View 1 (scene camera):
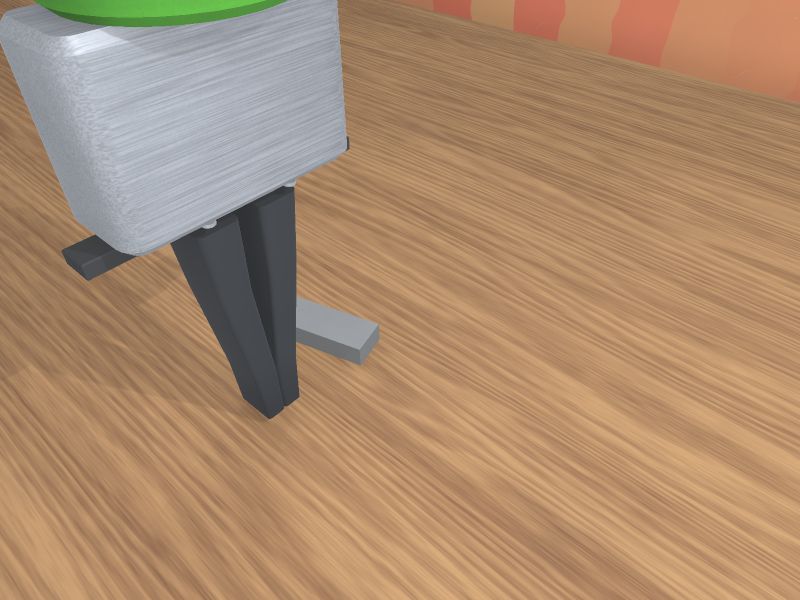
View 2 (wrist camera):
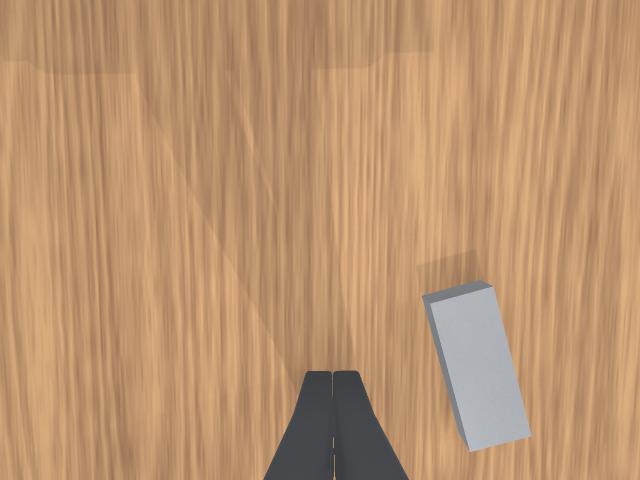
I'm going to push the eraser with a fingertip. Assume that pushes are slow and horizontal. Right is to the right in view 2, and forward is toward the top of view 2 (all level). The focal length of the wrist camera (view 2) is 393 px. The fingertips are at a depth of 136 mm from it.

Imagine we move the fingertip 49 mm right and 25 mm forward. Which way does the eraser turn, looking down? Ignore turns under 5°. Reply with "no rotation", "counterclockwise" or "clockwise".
clockwise
